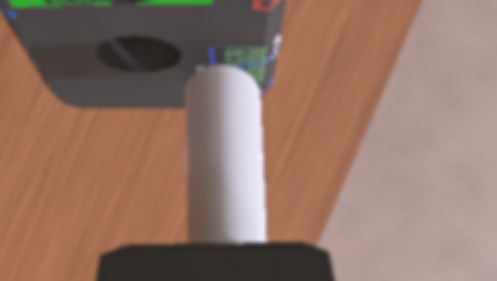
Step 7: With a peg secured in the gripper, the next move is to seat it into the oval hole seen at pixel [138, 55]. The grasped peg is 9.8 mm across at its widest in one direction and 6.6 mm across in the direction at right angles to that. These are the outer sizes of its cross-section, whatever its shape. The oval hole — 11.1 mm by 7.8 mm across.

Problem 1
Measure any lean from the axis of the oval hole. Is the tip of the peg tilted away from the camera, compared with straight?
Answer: Yes
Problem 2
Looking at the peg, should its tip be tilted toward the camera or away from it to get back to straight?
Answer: toward
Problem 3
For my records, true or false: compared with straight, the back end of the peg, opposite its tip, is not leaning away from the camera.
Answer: True
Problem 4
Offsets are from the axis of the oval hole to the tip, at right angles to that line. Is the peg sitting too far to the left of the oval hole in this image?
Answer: No
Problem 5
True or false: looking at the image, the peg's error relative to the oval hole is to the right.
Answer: True
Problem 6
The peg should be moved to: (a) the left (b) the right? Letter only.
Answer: a
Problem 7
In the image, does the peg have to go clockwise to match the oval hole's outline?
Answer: Yes.
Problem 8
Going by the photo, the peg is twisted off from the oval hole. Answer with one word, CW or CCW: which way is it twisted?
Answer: CCW
